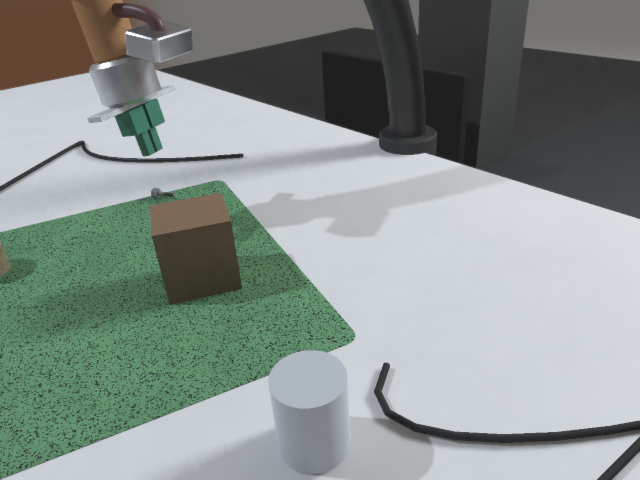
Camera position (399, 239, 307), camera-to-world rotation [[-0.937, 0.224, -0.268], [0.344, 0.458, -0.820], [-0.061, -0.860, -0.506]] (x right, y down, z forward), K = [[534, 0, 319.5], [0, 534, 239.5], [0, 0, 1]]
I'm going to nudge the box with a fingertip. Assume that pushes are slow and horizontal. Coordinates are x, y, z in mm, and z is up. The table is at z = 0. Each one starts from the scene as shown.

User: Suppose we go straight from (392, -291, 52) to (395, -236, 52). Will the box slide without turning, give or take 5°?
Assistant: No.

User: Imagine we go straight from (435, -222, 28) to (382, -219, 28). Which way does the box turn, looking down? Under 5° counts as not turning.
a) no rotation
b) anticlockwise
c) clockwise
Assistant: b
